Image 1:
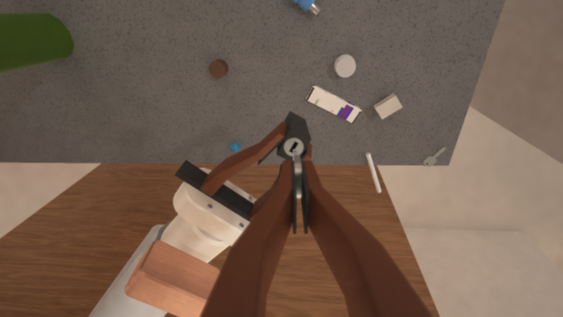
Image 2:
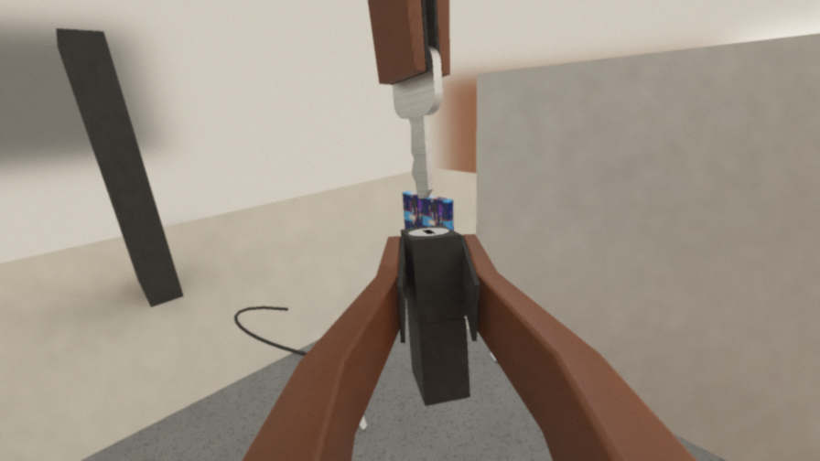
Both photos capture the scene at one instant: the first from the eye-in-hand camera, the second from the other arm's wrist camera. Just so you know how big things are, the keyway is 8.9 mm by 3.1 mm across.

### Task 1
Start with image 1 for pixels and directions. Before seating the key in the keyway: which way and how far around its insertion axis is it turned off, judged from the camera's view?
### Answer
counterclockwise 29°
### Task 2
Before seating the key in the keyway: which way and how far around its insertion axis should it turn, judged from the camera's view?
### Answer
clockwise 29°
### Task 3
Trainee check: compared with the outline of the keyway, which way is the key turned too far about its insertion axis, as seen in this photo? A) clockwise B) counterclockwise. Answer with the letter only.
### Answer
B
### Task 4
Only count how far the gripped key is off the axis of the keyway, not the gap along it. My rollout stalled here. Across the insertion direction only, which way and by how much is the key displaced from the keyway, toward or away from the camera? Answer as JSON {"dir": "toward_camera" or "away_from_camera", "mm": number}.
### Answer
{"dir": "toward_camera", "mm": 1.7}
